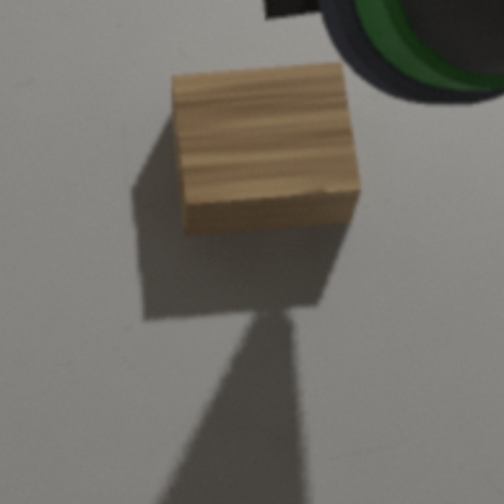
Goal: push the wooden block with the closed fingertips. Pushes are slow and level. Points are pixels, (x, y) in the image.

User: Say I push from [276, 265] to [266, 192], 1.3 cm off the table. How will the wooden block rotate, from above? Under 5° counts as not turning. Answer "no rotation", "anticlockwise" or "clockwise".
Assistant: no rotation

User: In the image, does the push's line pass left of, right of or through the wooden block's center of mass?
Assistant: Through it

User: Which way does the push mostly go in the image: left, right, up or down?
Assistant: up
